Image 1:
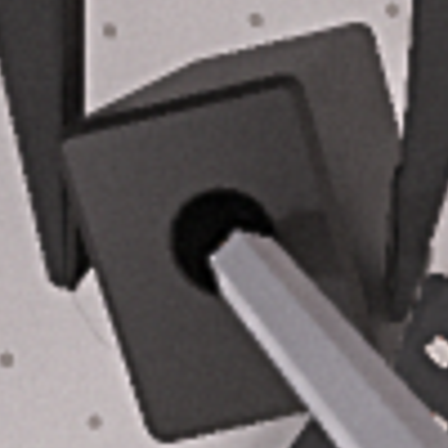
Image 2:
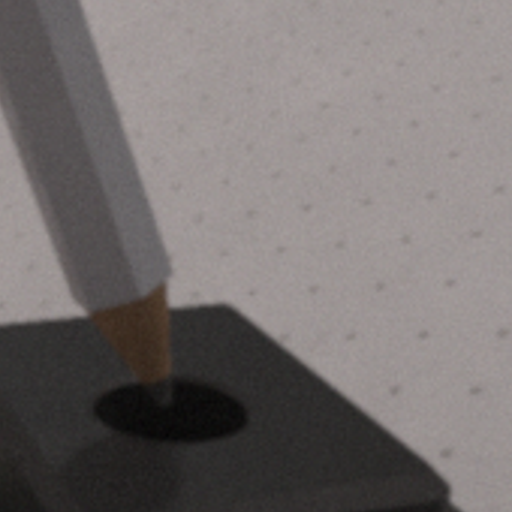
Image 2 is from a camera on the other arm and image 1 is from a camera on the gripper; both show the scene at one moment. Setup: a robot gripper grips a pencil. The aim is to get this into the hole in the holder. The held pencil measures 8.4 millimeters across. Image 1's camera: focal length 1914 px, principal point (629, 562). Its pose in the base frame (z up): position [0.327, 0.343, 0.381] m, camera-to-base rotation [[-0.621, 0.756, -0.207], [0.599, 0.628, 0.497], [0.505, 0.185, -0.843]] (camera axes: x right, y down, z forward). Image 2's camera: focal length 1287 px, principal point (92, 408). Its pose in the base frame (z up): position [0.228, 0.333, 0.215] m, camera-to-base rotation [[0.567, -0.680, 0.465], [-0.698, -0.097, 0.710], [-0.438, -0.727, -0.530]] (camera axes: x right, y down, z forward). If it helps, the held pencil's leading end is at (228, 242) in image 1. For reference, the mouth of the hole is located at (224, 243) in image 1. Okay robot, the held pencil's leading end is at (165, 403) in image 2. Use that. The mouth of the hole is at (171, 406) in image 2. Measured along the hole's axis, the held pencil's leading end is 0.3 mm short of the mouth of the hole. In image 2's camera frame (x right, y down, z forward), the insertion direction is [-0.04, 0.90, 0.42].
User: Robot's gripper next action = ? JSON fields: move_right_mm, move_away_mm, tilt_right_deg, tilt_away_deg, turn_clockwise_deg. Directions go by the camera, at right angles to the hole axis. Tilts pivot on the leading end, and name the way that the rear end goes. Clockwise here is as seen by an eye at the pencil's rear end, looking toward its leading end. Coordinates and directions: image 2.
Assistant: {"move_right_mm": 0.5, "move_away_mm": 0.2, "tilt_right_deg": 22, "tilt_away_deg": 0, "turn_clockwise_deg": 0}
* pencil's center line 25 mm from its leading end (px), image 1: (275, 300)
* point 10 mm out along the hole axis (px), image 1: (209, 259)
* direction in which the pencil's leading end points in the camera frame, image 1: [-0.38, -0.39, 0.84]
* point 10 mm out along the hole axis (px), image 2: (179, 291)
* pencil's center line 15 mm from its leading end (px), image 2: (104, 235)
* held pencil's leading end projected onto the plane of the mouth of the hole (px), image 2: (164, 407)
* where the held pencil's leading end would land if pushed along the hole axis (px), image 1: (228, 242)
